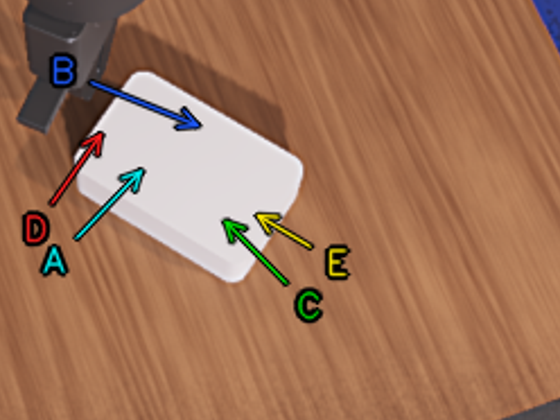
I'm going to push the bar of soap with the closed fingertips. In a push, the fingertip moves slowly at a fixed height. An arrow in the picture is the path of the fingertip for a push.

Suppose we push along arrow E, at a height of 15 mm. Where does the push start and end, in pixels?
From [310, 246] to [258, 215]

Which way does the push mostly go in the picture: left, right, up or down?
left

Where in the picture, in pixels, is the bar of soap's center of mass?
[187, 176]

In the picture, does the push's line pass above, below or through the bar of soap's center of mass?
Through it

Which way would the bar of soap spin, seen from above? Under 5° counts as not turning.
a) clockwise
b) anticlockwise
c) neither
c
